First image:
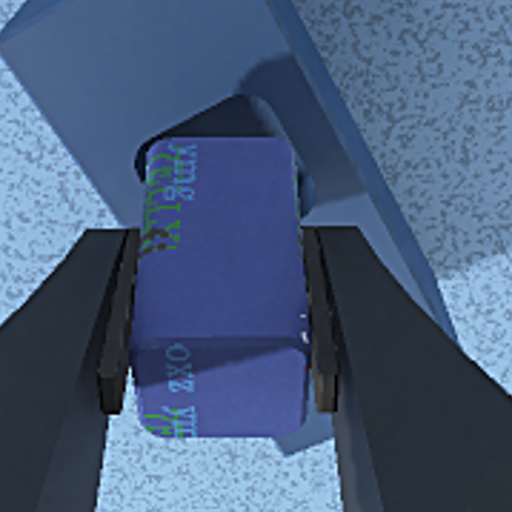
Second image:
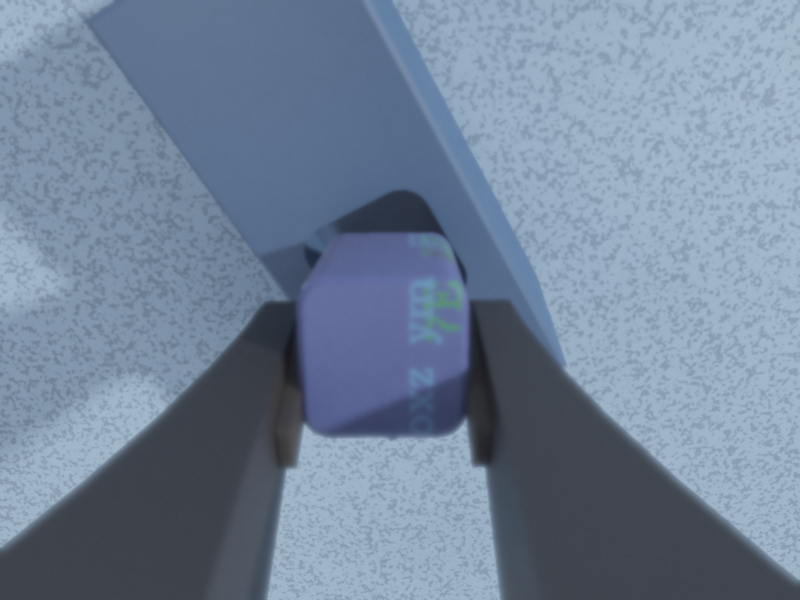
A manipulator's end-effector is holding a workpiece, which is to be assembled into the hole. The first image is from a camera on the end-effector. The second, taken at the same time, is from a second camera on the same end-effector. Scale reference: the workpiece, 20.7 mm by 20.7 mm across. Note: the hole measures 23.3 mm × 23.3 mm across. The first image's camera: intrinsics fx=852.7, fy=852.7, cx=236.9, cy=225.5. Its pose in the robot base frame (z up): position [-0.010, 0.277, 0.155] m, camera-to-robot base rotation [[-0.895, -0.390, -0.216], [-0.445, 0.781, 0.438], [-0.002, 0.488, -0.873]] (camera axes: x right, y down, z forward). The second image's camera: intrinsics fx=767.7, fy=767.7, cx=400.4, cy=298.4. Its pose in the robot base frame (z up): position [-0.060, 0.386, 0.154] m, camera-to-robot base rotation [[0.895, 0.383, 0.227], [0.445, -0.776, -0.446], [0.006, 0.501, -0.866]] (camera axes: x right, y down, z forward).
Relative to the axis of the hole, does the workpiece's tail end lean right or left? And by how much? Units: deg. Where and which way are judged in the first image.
Right, 1°
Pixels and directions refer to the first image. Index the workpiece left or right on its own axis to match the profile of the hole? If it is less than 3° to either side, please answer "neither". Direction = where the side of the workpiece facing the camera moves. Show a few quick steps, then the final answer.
Across its tip, its midline runs from (157, 189) to (286, 187)
Matched to the hole, that would run from (166, 211) to (279, 164)
So it's rolled about 28° right
Final answer: Left
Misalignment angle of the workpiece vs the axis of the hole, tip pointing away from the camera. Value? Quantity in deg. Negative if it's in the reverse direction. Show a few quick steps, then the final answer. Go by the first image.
Tip at (221, 188)
30 mm back along its center line: (221, 356)
If it were straight, that would be at (217, 304)
The difference has a component of 57.6 px away from the camera
At about 6.82 px/mm, that's 57.6 / 6.82 = 8.4 mm
Its tail end leans asin(8.4 / 30) = 16° that way, so its tip points towards the camera
Final answer: -16
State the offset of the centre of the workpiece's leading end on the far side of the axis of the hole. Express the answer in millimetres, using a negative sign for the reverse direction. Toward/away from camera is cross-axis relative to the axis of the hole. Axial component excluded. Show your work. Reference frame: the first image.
The first image: tip at (221, 188), hole at (226, 180)
The second image: tip at (389, 293), hole at (386, 265)
Let g be the gap along the axis, d the offset away from the first image's camera, and s the offset to the right in the first image
s ≈ -0.7 mm
In the first image it looks 1.1 mm out along the axis: 0.44 g + 0.9 d + 0.01 s = 1.1
In the second image it looks 4.6 mm out along the axis: 0.46 g - 0.89 d - 0.01 s = 4.6
Solving: g = 6.4 mm, d = -1.9 mm
Final answer: -1.9
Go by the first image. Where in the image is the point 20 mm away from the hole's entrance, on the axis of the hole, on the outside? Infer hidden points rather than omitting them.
(224, 246)
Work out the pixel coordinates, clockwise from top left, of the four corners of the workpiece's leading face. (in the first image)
(151, 139), (289, 137), (284, 232), (161, 234)
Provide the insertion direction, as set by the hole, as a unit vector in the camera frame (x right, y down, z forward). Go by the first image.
[0.00, -0.49, 0.87]
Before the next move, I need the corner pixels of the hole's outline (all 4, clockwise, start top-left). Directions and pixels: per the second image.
(292, 242), (413, 179), (477, 288), (362, 342)
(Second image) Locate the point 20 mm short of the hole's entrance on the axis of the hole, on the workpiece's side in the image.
(385, 327)
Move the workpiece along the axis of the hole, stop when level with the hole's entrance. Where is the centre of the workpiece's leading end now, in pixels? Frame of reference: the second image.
(389, 275)
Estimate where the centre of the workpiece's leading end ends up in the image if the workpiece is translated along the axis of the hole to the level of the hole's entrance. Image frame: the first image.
(222, 169)
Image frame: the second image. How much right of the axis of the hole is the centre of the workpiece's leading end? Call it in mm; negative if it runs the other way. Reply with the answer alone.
0.6
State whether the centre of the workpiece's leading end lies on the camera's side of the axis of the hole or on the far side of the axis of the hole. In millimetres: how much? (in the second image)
Far side, 1.9 mm
